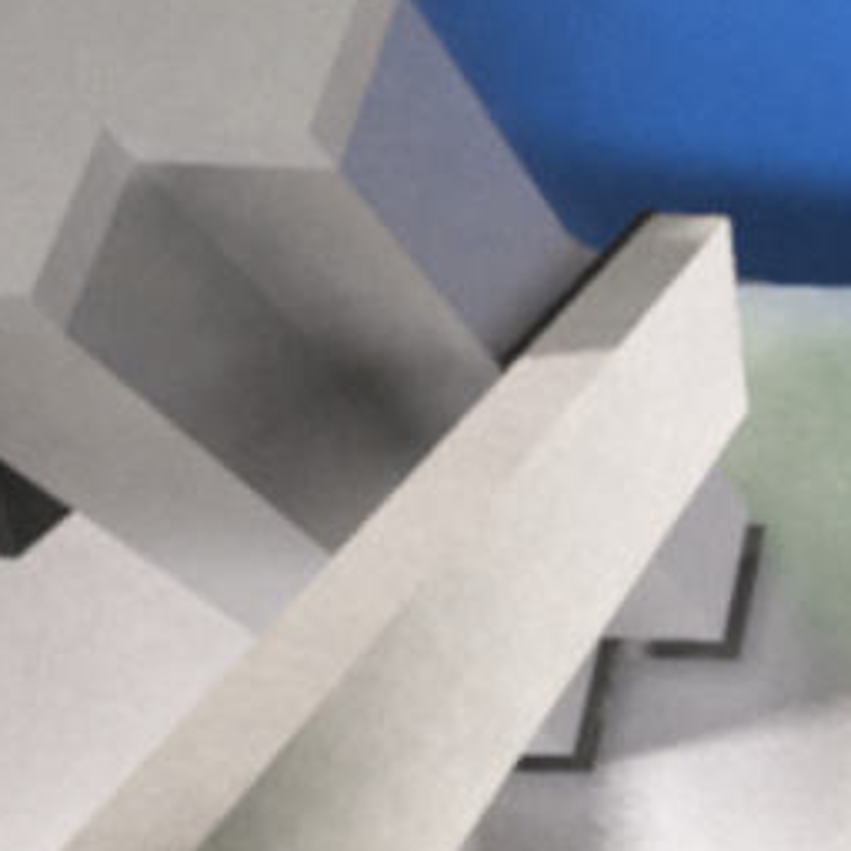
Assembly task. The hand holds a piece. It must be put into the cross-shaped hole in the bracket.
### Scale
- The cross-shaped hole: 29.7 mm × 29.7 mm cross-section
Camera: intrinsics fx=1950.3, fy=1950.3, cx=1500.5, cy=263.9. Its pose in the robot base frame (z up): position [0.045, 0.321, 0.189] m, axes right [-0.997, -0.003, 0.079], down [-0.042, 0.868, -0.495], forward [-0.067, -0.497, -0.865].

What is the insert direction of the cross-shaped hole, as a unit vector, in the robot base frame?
[0.00, 0.00, -1.00]

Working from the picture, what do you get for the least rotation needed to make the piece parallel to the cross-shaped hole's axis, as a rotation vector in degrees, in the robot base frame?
[0, 0, 0]

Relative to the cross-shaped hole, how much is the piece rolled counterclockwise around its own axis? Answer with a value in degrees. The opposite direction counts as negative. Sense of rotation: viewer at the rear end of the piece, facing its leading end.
0.0

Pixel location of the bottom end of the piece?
(550,574)

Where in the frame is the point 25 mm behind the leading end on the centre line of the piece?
(423,441)

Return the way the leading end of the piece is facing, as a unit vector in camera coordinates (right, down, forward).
[-0.08, 0.49, 0.87]

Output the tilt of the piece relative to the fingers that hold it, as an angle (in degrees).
53.2

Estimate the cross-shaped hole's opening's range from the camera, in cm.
17.4 cm

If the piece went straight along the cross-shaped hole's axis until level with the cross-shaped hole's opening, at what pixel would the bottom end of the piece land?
(561,585)
